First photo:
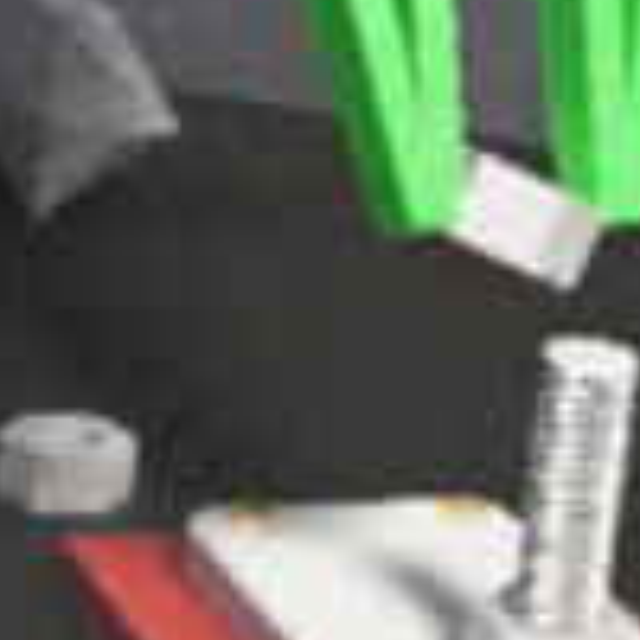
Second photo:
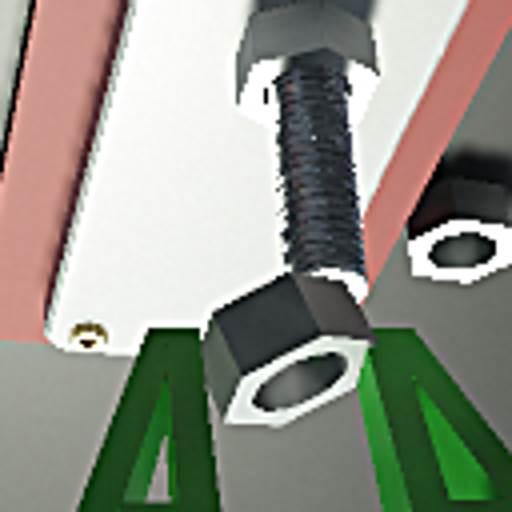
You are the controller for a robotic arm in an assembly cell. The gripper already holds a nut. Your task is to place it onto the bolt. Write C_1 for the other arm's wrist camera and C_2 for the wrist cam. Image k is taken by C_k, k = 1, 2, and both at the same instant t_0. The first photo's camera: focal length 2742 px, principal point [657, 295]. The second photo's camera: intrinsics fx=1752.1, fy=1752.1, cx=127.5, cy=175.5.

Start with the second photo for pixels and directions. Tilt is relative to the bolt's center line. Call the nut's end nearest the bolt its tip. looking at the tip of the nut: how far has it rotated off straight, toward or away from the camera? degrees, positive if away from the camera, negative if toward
-5°
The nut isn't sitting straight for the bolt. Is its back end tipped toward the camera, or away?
Away
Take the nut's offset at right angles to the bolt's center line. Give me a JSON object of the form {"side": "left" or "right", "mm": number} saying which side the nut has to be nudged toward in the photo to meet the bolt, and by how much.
{"side": "right", "mm": 5}
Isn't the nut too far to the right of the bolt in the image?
No
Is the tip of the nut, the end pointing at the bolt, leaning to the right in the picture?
No
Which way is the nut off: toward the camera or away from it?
Toward the camera, 8 mm.
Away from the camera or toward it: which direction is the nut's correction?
Away from the camera.
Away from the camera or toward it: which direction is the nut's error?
Toward the camera.
